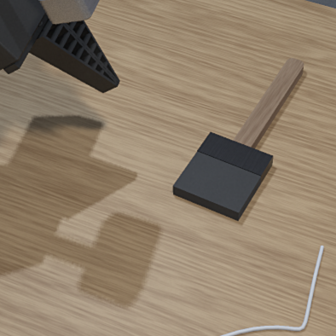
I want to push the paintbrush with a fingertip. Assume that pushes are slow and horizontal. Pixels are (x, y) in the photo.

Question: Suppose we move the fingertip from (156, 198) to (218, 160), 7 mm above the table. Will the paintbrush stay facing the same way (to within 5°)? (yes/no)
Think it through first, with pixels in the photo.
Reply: In the photo, it goes mostly right.
The center of mass is at (241, 147).
The push's line passes through the center of mass.
Pushing right, through the center of mass, slides it with almost no turn.
Answer: yes
